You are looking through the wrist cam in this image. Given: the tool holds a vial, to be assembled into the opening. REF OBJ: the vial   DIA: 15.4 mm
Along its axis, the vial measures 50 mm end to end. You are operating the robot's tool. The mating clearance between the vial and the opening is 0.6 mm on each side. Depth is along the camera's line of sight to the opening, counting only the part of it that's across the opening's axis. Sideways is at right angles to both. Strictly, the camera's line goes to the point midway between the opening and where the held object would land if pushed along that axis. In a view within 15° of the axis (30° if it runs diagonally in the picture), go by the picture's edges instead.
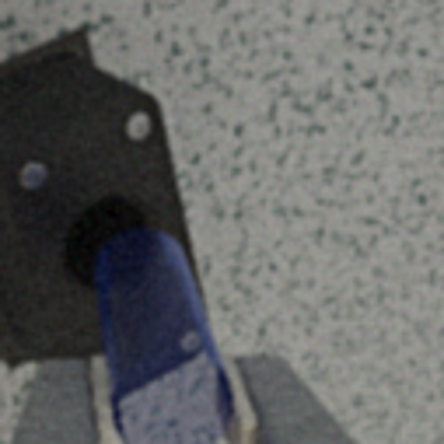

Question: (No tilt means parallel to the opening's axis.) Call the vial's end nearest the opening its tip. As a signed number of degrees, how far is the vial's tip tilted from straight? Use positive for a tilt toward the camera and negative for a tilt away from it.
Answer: -22.3°
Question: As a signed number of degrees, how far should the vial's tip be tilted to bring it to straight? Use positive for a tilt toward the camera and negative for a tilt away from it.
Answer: +22.3°
